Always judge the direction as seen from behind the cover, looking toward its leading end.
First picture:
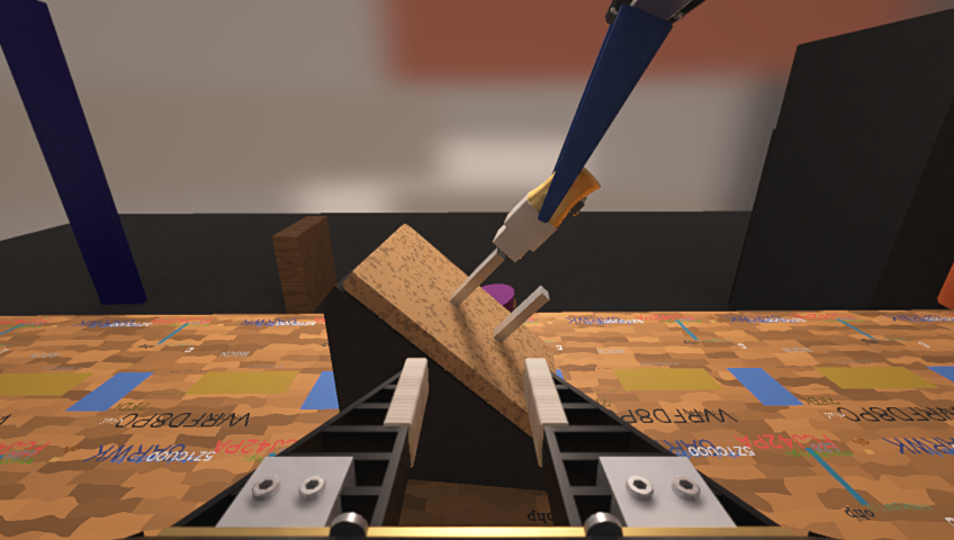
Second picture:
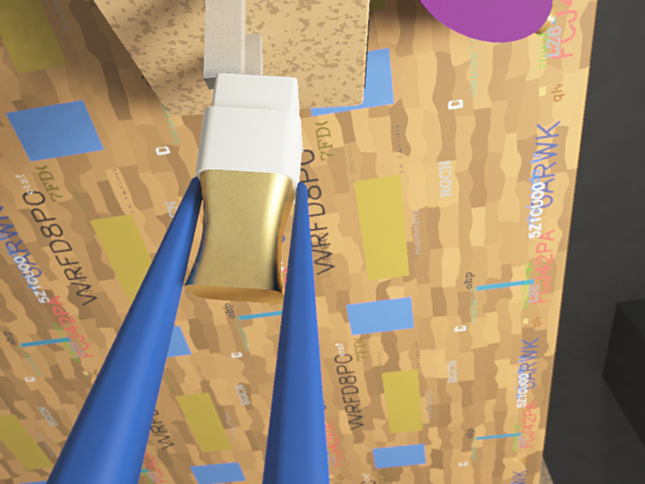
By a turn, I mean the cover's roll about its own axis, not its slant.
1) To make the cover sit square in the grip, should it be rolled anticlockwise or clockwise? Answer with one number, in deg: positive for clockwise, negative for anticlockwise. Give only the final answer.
0

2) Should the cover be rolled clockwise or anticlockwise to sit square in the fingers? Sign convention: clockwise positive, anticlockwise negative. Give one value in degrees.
0
